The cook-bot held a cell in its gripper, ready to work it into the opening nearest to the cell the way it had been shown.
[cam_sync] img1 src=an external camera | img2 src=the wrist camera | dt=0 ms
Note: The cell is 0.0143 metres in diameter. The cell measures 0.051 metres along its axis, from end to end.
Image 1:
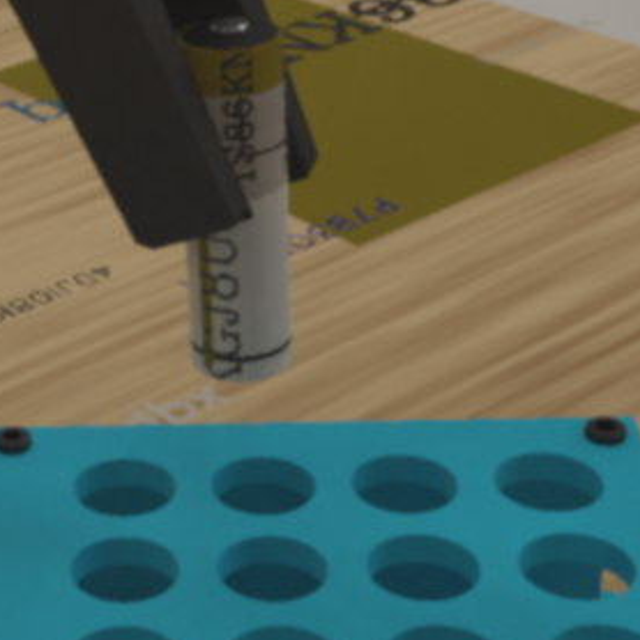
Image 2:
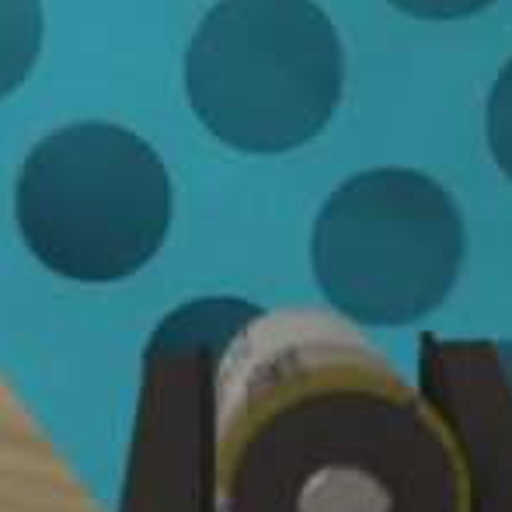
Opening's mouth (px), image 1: (263, 485)
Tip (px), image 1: (241, 359)
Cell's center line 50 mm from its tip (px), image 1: (229, 32)
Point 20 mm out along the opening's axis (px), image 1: (263, 374)
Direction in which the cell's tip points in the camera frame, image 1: [0.11, 0.89, 0.44]
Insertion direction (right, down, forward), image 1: [0.09, 0.88, 0.48]
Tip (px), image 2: (298, 391)
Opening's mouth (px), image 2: (218, 374)
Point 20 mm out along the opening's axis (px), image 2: (221, 390)
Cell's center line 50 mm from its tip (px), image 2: (343, 505)
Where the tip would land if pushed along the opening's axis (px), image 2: (283, 370)
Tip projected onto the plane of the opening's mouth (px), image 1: (241, 506)

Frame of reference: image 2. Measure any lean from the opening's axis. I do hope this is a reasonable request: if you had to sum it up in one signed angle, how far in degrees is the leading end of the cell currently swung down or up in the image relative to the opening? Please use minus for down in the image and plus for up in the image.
+3°

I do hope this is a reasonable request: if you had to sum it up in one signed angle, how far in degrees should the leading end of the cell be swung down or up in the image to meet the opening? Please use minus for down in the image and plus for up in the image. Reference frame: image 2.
-3°

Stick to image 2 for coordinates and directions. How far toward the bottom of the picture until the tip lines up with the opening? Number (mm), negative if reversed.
0.4

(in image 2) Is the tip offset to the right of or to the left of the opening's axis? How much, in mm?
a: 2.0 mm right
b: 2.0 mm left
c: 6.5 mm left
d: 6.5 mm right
d

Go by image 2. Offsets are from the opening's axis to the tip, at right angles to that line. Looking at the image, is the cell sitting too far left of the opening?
No
